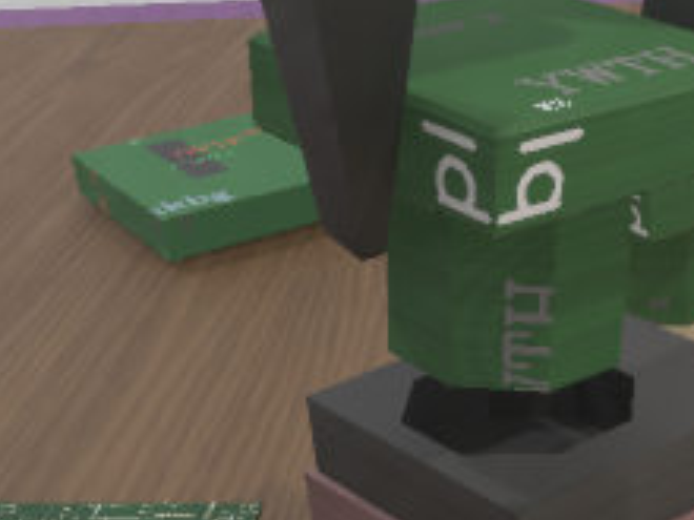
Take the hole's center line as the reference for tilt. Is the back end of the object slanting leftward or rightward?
It slants rightward.

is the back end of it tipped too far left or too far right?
right

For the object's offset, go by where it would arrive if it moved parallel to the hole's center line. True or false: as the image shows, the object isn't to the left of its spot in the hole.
False

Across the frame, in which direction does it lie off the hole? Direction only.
left
